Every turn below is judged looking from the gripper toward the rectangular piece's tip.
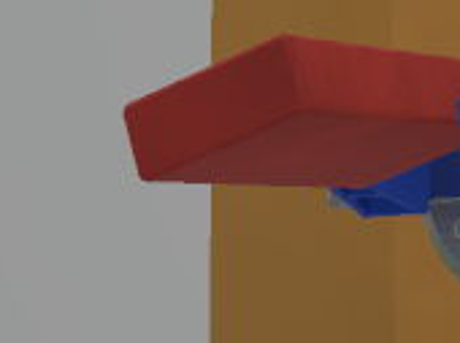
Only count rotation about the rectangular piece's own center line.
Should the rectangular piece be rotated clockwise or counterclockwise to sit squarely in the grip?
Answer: Counterclockwise
